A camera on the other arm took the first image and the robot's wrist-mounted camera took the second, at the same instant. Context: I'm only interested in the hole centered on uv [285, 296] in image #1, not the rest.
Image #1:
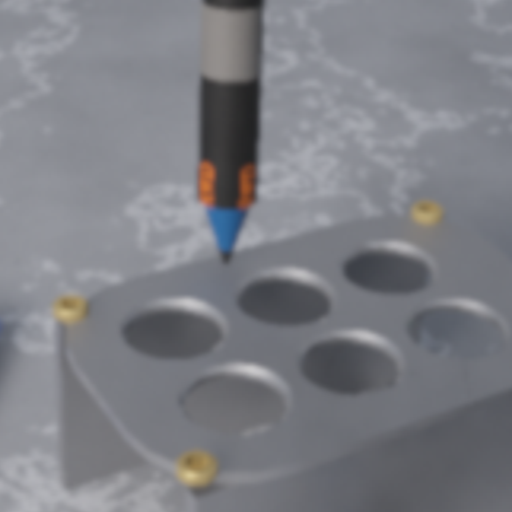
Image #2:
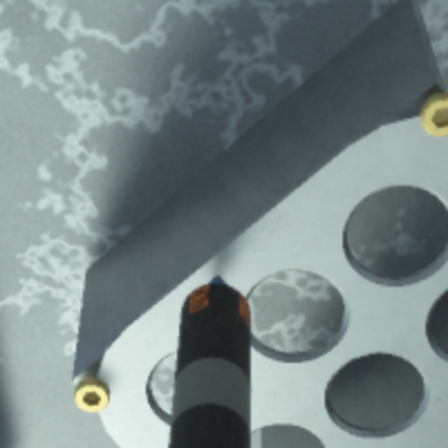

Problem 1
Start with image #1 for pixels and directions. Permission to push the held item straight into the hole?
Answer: Not yet. Swing the held item's back end 6° nearer to the camera, pivoting on its leading end. Shift the held item 11.7 mm to the right and 10.6 mm nearer to the camera. Then guide it straight in.
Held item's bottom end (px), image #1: [225, 262]
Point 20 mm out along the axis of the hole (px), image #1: [290, 205]
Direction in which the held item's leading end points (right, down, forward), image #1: [-0.05, 0.92, 0.40]
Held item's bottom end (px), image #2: [217, 278]
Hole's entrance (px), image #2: [295, 316]
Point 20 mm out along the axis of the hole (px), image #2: [301, 381]
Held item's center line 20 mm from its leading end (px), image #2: [214, 331]
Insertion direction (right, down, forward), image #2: [0.00, -0.66, 0.75]
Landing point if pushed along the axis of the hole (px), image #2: [217, 278]
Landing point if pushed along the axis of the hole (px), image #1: [225, 263]
